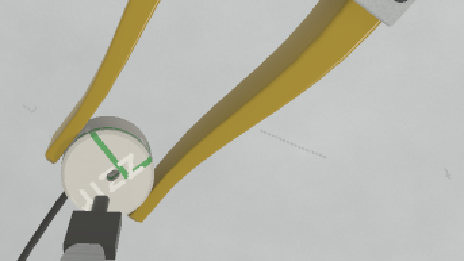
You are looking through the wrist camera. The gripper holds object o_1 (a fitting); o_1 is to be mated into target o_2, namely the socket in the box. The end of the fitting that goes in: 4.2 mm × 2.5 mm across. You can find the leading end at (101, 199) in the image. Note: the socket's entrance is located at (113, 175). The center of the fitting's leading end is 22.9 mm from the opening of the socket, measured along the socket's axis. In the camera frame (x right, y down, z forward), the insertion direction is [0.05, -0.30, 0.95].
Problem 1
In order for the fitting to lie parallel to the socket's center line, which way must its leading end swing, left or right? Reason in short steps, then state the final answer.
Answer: Leading end at (101, 199)
20 mm back along its center line: (92, 237)
If it were straight, that would be at (101, 229)
The difference has a component of 9.2 px left
At about 4.17 px/mm, that's 9.2 / 4.17 = 2.2 mm
Its back end leans asin(2.2 / 20) = 6° that way, so its leading end points right
=> left
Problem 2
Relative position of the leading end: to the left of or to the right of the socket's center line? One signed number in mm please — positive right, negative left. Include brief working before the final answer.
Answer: Leading end at (101, 199), socket at (113, 175)
Gap along the axis ≈ 22.9 mm
Pushed straight in, it lands at (101, 170)
Its miss has a component of 11.1 px left
Scale that way ≈ 3.49 px/mm
Offset = 11.1 / 3.49 = 3.2 mm
=> -3.2
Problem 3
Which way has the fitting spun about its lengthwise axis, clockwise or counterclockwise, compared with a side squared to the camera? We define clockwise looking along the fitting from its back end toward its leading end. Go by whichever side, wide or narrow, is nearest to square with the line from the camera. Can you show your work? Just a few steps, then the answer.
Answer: Across its leading end, its midline runs from (93, 199) to (109, 199)
Square to the camera, that would run from (94, 197) to (109, 201)
So it's rolled about 13° counterclockwise
=> counterclockwise
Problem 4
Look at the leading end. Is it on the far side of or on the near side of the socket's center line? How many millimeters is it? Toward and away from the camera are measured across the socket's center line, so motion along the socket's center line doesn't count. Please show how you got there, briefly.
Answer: Leading end at (101, 199), socket at (113, 175)
Gap along the axis ≈ 22.9 mm
Pushed straight in, it lands at (101, 170)
Its miss has a component of 4.9 px to the near side
Scale that way ≈ 3.28 px/mm
Offset = 4.9 / 3.28 = 1.5 mm
=> 1.5 mm to the near side
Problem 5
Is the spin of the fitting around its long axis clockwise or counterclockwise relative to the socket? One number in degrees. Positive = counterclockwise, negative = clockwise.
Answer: -37
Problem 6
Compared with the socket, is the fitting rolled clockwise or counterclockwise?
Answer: clockwise
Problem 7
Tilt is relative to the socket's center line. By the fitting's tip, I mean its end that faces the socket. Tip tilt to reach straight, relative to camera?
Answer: 7° away from the camera.
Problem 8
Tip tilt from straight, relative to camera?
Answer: 7° toward the camera.
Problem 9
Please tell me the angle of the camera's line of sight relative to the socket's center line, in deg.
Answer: 19
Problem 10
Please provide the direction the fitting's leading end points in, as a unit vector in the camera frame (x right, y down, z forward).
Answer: [0.16, -0.40, 0.90]
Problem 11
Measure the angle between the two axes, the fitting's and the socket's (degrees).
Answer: 9
